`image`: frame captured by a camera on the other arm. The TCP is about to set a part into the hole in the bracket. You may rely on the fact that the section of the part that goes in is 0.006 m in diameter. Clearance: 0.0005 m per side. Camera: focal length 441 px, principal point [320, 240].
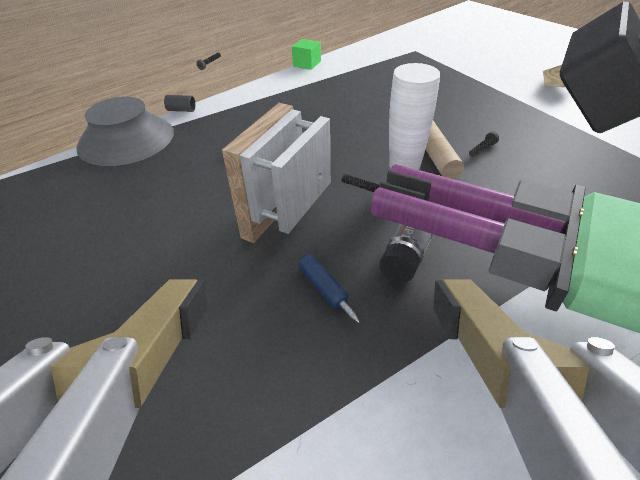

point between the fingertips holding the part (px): [382, 188]
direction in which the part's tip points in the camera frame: [-0.84, -0.33, 0.42]
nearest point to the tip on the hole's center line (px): [341, 184]
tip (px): [343, 177]
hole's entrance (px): [319, 177]
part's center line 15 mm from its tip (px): [362, 184]
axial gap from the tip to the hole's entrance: 17 mm
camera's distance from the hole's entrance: 30.7 cm
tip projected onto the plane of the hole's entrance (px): [320, 171]
